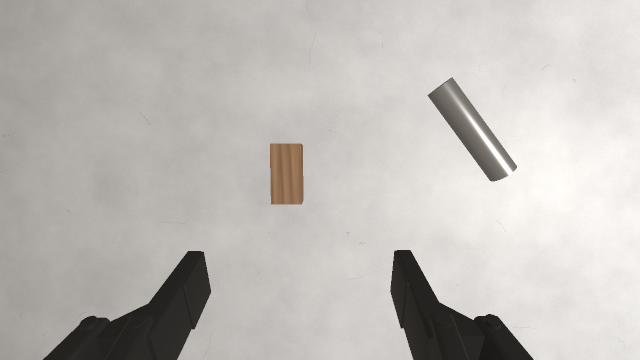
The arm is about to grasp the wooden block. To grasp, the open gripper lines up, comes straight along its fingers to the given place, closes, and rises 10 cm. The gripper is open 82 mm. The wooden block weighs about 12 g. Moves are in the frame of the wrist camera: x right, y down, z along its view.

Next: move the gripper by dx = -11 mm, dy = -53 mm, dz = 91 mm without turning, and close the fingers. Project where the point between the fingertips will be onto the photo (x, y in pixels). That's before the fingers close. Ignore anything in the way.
(292, 163)

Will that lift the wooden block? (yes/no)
yes
